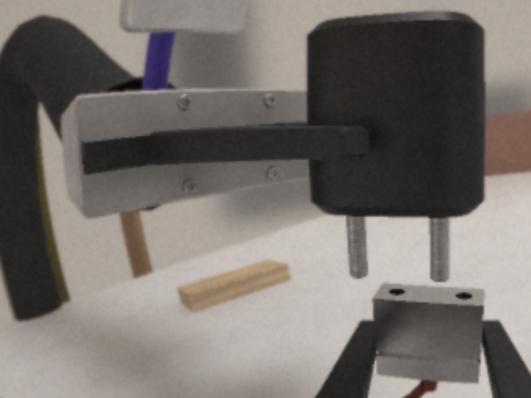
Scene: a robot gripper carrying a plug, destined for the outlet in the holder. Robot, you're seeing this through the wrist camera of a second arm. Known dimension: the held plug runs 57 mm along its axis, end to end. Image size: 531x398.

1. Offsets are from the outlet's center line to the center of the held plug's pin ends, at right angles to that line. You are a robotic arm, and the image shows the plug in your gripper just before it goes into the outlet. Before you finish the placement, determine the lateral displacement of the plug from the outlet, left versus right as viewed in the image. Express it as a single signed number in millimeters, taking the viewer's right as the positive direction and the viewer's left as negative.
-7.9 mm

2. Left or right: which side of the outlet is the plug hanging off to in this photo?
left

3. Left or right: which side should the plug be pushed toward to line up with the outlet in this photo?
right

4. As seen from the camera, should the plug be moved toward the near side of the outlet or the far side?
far

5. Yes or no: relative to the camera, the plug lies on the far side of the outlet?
No

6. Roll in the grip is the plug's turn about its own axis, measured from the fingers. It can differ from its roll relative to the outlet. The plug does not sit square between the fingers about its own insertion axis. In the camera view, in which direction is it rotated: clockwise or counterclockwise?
Counterclockwise

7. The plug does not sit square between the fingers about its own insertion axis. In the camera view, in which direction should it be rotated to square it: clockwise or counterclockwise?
Clockwise

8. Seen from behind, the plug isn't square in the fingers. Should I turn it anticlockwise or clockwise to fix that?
clockwise
